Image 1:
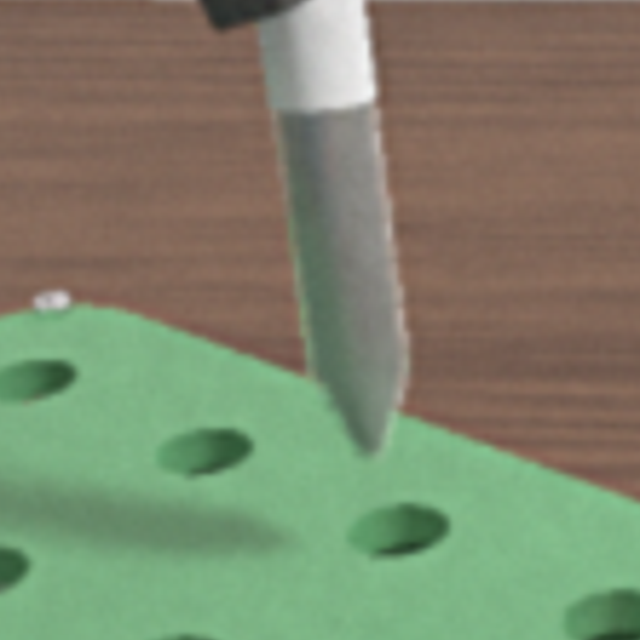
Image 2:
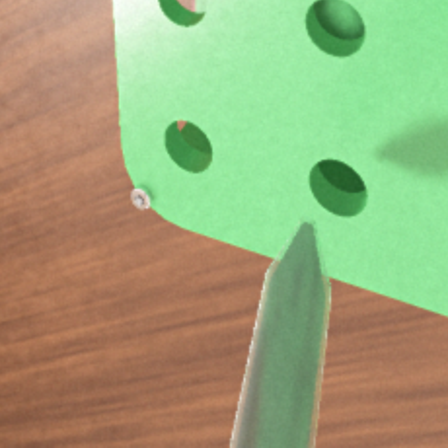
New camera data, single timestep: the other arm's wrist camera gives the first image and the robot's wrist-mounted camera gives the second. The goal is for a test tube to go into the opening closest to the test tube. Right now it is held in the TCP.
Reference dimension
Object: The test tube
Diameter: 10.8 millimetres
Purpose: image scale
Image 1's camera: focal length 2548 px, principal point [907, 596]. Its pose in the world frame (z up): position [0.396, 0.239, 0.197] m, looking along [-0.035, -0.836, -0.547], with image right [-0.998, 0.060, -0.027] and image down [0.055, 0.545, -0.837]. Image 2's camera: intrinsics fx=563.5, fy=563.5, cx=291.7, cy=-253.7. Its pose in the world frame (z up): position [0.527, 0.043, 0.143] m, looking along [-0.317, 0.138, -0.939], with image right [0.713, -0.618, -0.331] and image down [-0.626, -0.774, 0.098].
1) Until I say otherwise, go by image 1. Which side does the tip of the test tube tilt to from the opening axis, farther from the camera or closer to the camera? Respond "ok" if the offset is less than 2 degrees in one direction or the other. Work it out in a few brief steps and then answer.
If it were straight, the test tube would be seen about 61° from end-on
It's seen about 72° from end-on
Its tail end leans 72 - 61 = 11° farther from the camera, so its tip points closer to the camera
=> Closer
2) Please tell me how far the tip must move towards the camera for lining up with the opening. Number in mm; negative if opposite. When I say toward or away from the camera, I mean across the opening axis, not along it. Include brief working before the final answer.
Image 1: tip at [371, 457], opening at [398, 530]
Image 2: tip at [308, 222], opening at [337, 188]
Let g be the gap along the axis, d the offset away from image 1's camera, and s the offset to the right in image 1
s ≈ -1.6 mm
In image 1 it looks 8.4 mm out along the axis: 0.86 g + 0.51 d = 8.4
In image 2 it looks -3.1 mm across the axis (right is positive): 0.91 d - 0.4 s = -3.1
Solving: g = 12.2 mm, d = -4.1 mm
=> -4.1
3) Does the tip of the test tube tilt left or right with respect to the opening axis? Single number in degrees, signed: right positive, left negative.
-1
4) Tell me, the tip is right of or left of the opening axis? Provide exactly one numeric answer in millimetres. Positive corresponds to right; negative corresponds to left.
-1.6
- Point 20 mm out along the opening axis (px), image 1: [373, 377]
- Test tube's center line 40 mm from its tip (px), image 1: [322, 100]
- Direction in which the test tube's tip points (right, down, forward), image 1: [0.05, 0.93, 0.37]
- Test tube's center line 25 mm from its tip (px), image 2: [277, 416]
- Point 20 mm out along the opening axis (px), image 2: [306, 290]
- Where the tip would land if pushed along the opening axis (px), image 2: [327, 167]
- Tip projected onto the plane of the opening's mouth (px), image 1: [387, 550]
